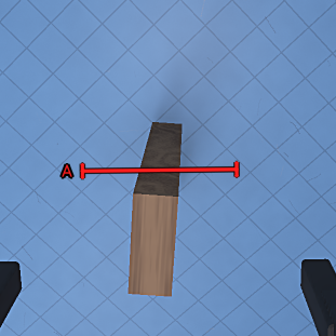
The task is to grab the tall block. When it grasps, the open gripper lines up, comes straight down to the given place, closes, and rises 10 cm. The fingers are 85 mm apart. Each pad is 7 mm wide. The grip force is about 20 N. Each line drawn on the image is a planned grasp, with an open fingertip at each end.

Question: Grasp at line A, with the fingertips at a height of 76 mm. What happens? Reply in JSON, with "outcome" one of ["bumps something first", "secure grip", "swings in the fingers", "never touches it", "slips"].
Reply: {"outcome": "secure grip"}
